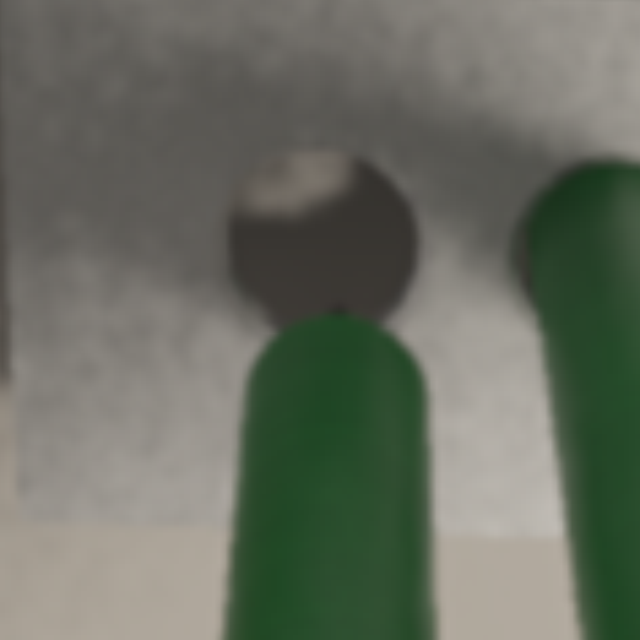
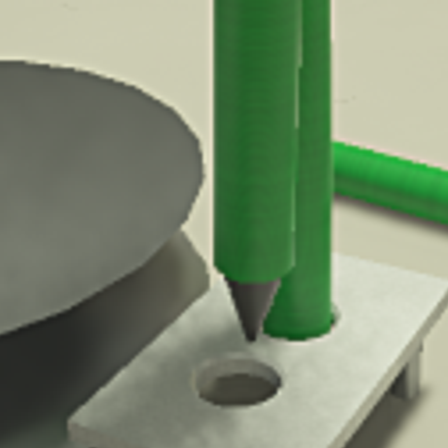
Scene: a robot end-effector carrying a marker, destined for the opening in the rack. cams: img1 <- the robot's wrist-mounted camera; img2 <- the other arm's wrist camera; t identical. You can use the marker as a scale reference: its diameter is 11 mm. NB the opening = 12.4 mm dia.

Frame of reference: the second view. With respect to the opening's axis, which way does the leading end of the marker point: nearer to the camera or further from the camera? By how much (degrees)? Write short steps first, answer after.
Leading end at [251, 341]
30 mm back along its center line: [255, 154]
If it were straight, that would be at [245, 151]
The difference has a component of 2.4 px nearer to the camera
At about 3.32 px/mm, that's 2.4 / 3.32 = 0.7 mm
Its rear end leans asin(0.7 / 30) = 1° that way, so its leading end points further from the camera
Final answer: further, 1°

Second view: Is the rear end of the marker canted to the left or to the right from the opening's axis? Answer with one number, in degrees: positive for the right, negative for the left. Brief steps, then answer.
Leading end at [251, 341]
30 mm back along its center line: [255, 154]
If it were straight, that would be at [245, 151]
The difference has a component of 9.6 px to the right
At about 7.61 px/mm, that's 9.6 / 7.61 = 1.3 mm
Its rear end leans asin(1.3 / 30) = 2° that way, so its leading end points to the left
Final answer: 2

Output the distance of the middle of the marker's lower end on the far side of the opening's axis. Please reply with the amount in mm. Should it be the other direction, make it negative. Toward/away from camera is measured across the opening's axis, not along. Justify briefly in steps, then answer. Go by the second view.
The second view: leading end at [251, 341], opening at [238, 378]
The first view: leading end at [339, 315], opening at [322, 253]
Let g be the gap along the axis, d the offset away from the second view's camera, and s the offset to the right in the second view
s ≈ 2.0 mm
In the second view it looks 5.3 mm out along the axis: 0.81 g + 0.59 d = 5.3
In the first view it looks 1.2 mm across the axis (right is positive): 0.85 d + 0.52 s = 1.2
Solving: g = 6.4 mm, d = 0.2 mm
Final answer: 0.2
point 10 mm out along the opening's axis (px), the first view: [320, 307]
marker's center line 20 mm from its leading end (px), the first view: [335, 453]
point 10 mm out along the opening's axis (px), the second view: [236, 321]
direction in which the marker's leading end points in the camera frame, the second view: [0.03, 0.90, 0.43]
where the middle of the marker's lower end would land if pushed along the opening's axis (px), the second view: [251, 377]
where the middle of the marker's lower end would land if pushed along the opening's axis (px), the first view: [340, 280]
